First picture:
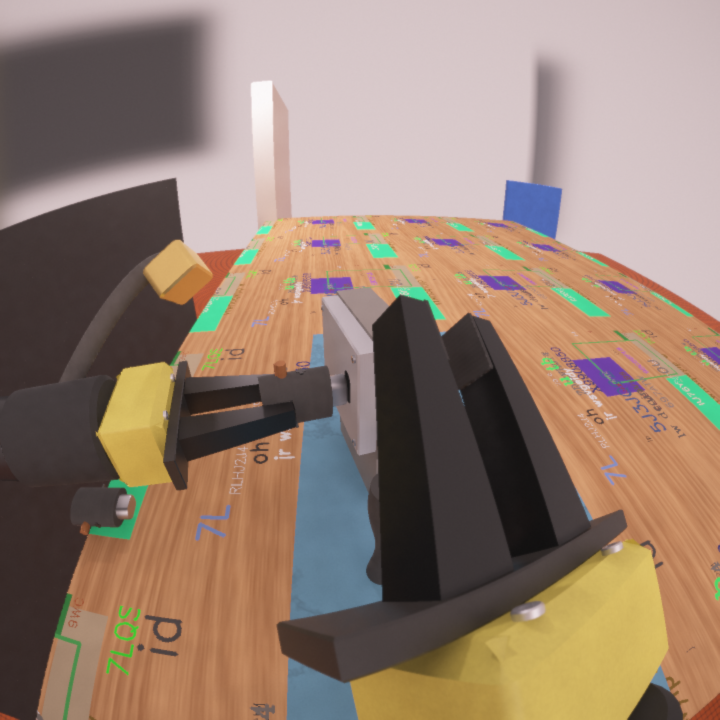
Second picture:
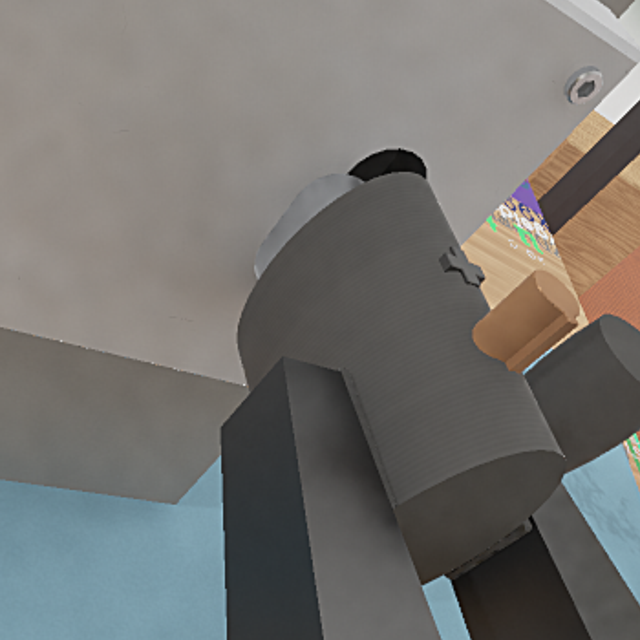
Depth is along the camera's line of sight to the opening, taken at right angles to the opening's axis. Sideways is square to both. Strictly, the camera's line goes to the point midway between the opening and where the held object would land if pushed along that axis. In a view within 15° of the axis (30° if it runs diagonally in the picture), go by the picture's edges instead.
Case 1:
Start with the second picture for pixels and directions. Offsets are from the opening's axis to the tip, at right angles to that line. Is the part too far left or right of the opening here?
left
